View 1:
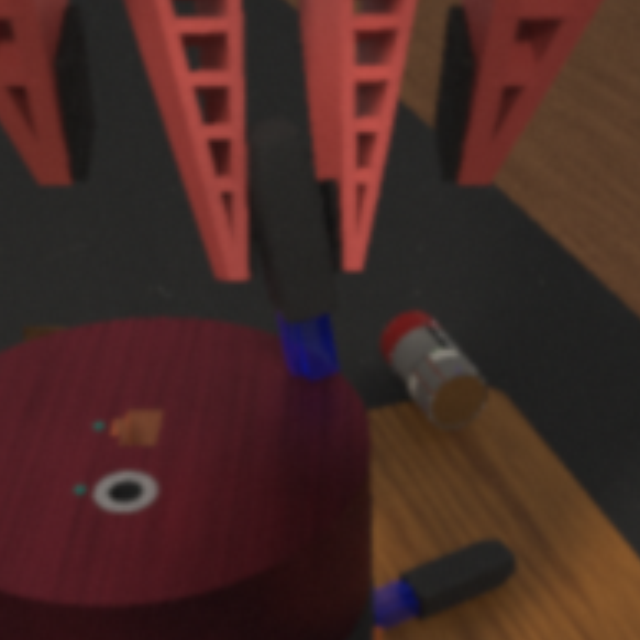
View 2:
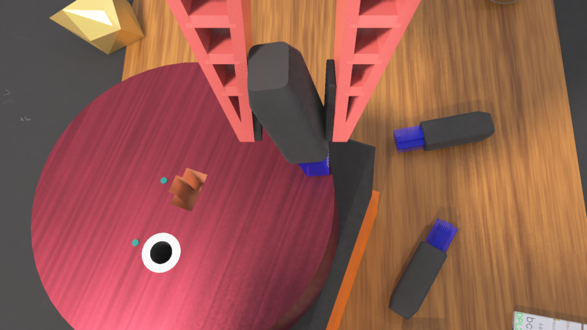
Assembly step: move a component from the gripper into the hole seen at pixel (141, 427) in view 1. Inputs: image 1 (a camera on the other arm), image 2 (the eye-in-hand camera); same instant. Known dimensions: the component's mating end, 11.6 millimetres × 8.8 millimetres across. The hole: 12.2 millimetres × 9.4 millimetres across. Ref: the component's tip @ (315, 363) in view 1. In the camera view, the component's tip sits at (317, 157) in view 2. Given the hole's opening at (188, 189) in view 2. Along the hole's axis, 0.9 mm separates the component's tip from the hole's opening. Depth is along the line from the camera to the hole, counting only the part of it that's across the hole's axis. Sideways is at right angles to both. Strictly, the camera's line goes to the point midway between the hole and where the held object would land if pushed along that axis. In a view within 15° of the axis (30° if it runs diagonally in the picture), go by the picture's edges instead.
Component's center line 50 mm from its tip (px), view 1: (273, 145)
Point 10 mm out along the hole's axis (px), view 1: (136, 385)
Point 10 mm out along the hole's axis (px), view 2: (178, 179)
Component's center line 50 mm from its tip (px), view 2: (272, 73)
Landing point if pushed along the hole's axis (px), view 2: (318, 158)
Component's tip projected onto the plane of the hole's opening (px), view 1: (315, 367)
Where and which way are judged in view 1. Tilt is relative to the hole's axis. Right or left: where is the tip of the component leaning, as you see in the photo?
right
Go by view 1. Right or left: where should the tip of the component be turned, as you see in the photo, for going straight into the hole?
left
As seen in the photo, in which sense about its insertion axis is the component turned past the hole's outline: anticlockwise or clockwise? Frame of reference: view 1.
anticlockwise
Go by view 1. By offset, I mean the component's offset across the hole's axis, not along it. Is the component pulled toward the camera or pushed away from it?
pushed
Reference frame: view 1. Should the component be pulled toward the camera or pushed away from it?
pulled
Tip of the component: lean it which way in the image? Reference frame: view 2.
Left
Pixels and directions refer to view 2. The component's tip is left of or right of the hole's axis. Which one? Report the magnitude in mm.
Right, 38.1 mm
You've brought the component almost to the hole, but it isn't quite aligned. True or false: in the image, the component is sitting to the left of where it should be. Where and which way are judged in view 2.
False
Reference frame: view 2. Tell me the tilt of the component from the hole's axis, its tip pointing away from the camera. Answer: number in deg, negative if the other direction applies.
-6
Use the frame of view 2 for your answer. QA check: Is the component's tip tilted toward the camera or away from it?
The tip is tilted 6° toward the camera.
